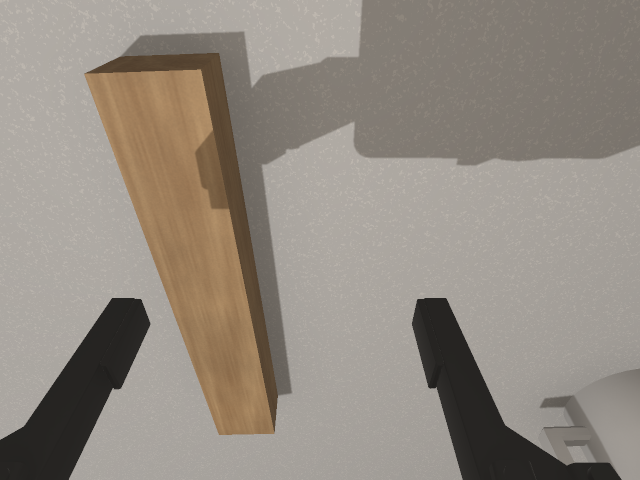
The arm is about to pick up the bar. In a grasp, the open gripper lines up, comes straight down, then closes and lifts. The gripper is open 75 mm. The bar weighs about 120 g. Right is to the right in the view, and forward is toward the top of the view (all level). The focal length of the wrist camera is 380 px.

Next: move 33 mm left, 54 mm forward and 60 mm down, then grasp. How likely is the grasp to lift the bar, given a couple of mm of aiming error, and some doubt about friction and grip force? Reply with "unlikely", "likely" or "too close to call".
too close to call

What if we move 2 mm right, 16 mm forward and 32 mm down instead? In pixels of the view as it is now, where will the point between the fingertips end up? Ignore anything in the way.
(292, 202)

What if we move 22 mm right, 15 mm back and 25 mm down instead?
(350, 287)

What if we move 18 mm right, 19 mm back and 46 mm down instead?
(336, 259)
